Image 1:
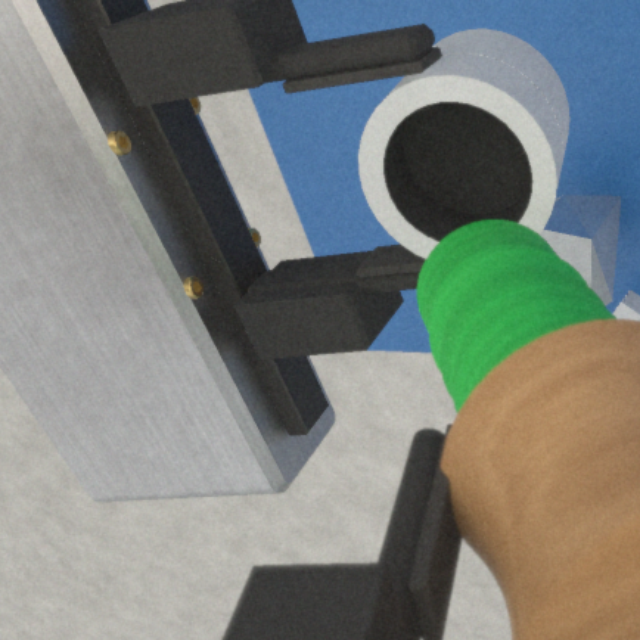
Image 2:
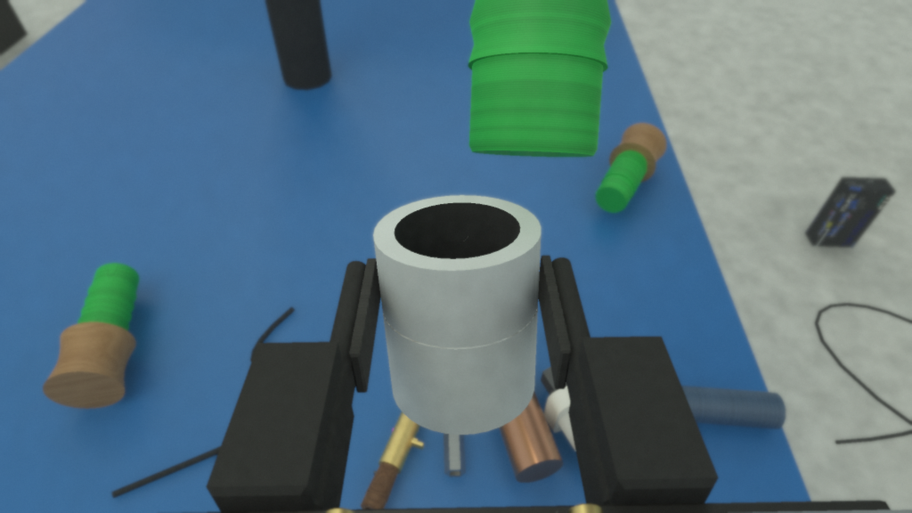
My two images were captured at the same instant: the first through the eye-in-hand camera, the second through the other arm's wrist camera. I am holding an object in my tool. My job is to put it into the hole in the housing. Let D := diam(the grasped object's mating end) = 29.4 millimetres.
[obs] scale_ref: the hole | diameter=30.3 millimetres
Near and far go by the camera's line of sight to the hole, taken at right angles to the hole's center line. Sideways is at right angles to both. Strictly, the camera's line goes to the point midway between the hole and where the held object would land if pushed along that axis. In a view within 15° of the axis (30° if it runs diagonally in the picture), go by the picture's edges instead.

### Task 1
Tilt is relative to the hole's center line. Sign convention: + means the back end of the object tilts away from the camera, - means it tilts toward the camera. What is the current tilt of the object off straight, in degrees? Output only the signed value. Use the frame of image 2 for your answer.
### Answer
+21

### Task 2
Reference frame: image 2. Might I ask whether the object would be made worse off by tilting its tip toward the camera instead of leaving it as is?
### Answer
Yes

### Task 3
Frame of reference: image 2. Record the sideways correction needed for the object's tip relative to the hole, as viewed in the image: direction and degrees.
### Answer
Right, 3°

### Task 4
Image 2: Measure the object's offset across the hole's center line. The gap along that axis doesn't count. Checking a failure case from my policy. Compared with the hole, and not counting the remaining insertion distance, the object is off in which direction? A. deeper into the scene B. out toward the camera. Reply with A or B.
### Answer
A

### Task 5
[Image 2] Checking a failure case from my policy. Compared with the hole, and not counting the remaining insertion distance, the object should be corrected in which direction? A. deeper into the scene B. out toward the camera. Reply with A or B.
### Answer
B

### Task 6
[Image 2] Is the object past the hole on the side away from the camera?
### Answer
Yes

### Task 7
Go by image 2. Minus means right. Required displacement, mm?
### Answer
17.7 mm

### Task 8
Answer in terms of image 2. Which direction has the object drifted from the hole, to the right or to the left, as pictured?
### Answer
It has drifted to the right.
